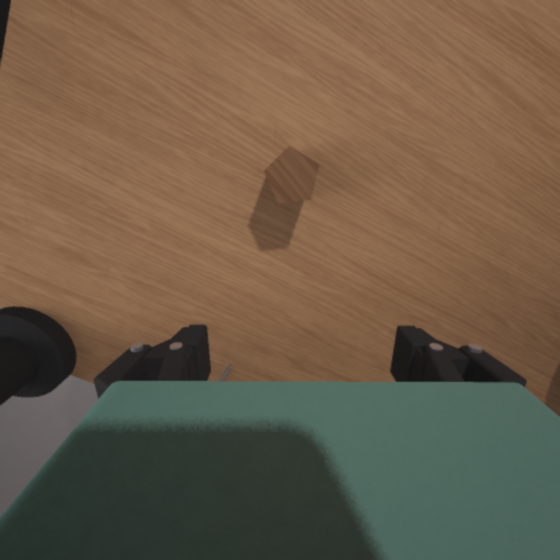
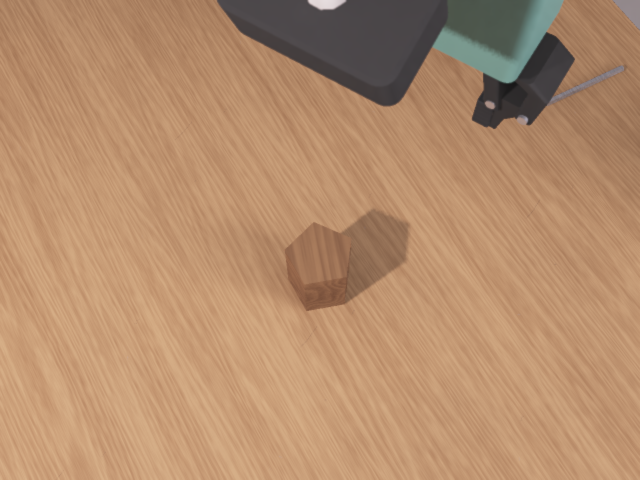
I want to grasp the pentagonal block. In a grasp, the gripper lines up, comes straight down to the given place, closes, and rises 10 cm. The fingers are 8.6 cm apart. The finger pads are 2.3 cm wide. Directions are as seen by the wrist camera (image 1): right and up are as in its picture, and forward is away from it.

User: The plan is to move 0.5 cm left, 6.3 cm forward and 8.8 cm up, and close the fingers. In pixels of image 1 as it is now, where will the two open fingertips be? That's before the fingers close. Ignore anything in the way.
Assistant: (225, 199) and (349, 200)

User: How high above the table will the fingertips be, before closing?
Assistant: 3.6 cm

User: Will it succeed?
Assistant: Yes

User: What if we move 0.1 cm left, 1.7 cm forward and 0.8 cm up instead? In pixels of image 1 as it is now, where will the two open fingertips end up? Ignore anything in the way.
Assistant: (214, 325) and (377, 326)

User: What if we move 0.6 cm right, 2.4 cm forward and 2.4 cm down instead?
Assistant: (230, 381) and (385, 381)

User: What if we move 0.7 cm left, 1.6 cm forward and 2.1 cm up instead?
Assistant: (203, 300) and (366, 301)

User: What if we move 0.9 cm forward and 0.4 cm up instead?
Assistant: (214, 336) and (385, 336)
